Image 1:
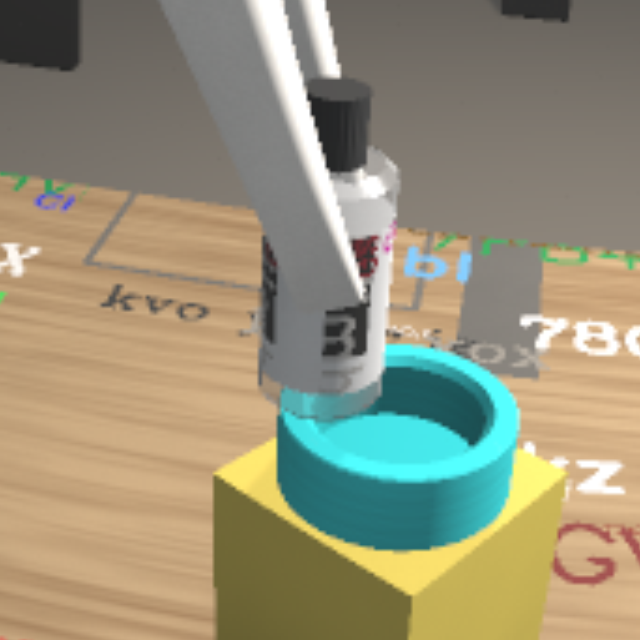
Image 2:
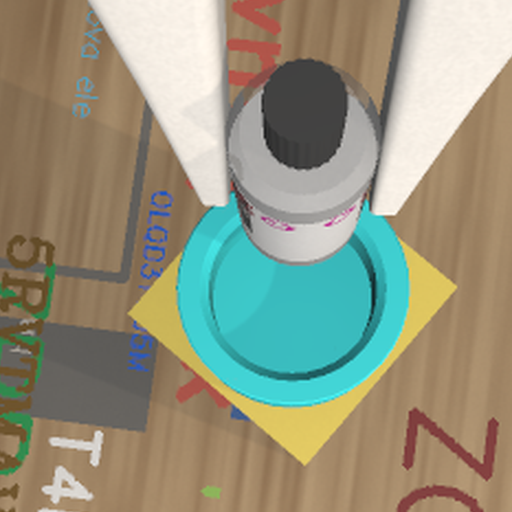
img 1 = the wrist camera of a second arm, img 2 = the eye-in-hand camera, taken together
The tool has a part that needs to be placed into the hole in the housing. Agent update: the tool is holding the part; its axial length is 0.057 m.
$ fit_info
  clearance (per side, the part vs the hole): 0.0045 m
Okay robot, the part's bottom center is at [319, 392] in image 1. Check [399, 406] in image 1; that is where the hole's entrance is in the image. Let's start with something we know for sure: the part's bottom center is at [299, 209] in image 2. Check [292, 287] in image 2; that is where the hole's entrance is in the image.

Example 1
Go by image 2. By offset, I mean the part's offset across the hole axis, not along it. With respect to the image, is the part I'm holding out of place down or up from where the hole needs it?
up
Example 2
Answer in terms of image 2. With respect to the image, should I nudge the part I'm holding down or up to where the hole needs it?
down
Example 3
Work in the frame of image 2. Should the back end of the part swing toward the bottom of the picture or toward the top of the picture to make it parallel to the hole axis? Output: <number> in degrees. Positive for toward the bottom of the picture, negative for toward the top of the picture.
0
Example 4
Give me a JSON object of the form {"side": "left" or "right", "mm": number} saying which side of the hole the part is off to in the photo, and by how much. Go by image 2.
{"side": "right", "mm": 1}
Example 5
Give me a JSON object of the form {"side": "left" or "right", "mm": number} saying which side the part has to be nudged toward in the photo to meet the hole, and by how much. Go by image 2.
{"side": "left", "mm": 1}
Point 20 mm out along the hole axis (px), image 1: [407, 308]
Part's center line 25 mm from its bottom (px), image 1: [326, 267]
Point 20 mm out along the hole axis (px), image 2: [293, 267]
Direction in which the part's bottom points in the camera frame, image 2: [0.04, 0.06, 1.00]
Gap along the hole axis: 0.1 cm
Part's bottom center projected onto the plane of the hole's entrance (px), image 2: [298, 211]
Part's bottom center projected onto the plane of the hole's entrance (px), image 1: [319, 398]
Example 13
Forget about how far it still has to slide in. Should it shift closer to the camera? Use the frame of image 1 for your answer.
Yes
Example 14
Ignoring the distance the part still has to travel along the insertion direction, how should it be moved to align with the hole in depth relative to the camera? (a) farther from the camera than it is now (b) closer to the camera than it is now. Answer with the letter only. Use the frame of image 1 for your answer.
b
